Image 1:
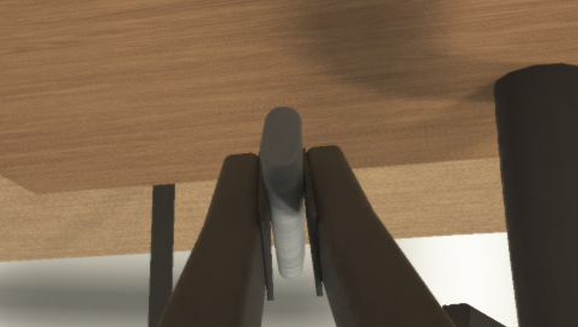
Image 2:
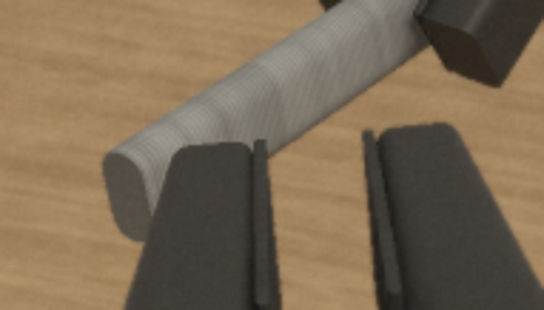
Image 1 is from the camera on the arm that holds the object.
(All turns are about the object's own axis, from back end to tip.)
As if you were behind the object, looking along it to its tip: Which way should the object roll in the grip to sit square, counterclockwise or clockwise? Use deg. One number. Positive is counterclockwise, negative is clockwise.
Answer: +14
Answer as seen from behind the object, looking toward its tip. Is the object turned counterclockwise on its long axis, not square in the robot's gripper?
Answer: no
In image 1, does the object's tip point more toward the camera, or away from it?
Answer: away
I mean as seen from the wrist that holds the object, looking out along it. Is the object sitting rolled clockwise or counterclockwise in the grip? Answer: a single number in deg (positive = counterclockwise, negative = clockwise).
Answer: -14
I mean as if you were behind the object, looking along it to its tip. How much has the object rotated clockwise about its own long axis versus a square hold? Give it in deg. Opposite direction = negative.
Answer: +14
